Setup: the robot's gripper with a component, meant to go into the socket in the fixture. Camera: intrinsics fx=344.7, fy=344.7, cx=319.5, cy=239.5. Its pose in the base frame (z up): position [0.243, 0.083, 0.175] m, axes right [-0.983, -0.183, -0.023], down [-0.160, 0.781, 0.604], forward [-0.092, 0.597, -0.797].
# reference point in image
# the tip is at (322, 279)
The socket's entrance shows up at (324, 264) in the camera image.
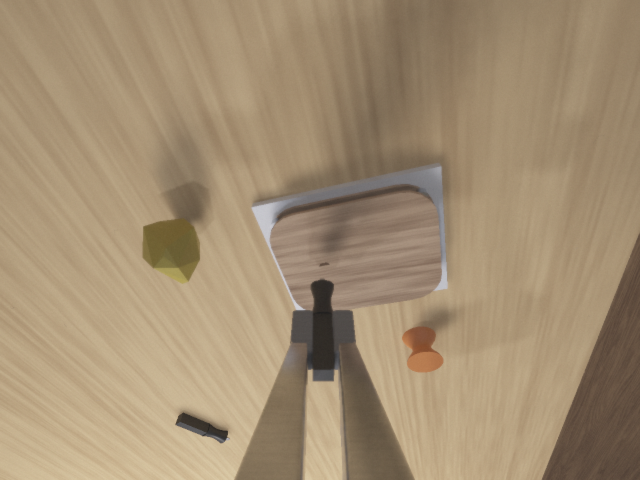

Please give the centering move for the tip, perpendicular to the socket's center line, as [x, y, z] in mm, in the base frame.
[-0.2, -2.9, 0.0]

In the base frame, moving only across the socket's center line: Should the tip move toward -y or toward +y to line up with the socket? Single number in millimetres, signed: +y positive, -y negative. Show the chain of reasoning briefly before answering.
Move to the right ≈ 0.7 mm, along [-0.99, -0.17, 0.00]
Move away from the viewer ≈ -2.8 mm, along [-0.17, 0.99, 0.00]
y: 0.7 × -0.17 + -2.8 × 0.99 = -2.9 mm
So: -2.9

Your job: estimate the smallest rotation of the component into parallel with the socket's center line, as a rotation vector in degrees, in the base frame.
[-1, 1, 0]

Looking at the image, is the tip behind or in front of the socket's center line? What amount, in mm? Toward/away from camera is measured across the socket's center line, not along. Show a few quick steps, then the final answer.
Tip at (322, 279), socket at (324, 264)
Gap along the axis ≈ 7.4 mm
Pushed straight in, it lands at (322, 268)
Its miss has a component of 4.3 px away from the viewer
Scale that way ≈ 1.54 px/mm
Offset = 4.3 / 1.54 = 2.8 mm
So: Behind, 2.8 mm

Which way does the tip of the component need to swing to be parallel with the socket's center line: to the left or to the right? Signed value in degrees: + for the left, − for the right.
-2

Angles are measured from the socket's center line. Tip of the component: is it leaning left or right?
Left.

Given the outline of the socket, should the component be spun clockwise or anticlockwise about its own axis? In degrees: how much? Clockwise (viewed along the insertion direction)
Hard to tell from this view: somewhere between 9 deg clockwise and 22 deg anticlockwise. A closer look or another angle would help.

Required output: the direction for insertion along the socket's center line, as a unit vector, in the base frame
[0.00, 0.00, -1.00]

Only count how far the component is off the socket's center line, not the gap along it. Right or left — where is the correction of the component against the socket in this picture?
Right

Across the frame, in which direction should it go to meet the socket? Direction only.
right

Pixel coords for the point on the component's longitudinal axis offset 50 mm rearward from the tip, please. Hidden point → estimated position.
(323, 375)

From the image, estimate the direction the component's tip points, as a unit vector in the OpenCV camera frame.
[0.00, -0.60, 0.80]
